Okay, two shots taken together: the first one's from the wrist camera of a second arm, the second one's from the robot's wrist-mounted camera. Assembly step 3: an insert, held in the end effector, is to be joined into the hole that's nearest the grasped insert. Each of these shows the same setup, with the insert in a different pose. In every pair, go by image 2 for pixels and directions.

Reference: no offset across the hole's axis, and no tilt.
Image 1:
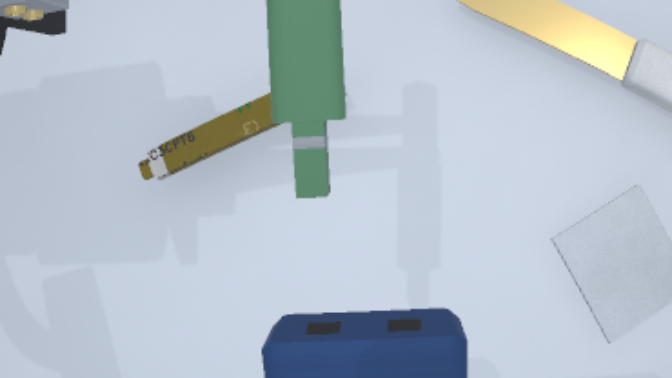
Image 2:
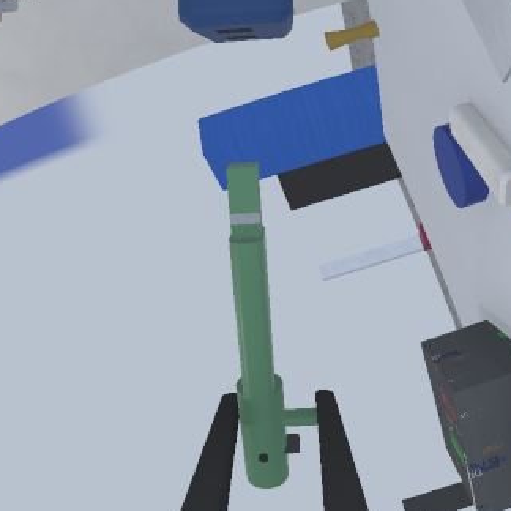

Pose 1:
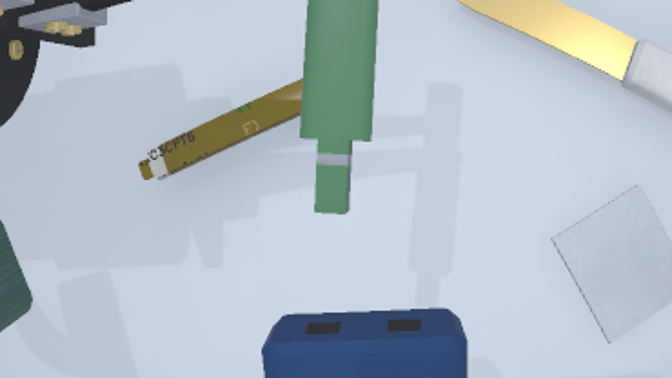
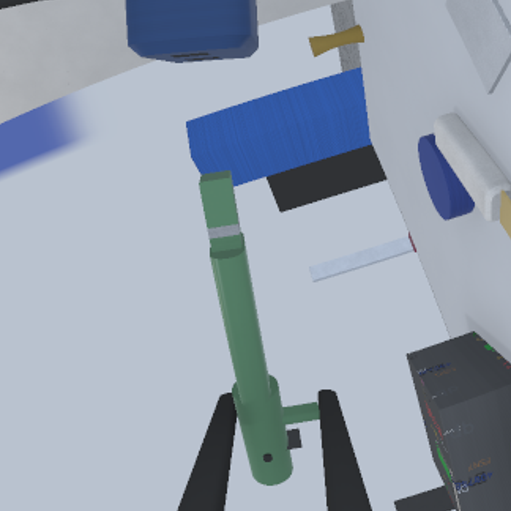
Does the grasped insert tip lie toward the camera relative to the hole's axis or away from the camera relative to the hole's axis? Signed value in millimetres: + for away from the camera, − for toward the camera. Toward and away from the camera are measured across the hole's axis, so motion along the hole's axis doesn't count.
+3
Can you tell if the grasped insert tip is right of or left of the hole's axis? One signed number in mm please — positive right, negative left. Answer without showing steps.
+3
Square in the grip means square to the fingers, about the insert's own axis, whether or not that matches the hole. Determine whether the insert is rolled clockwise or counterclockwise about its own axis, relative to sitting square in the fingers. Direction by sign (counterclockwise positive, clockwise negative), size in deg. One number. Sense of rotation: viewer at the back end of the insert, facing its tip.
-5
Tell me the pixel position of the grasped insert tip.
(214, 176)
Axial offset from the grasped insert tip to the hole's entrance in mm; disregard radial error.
22 mm
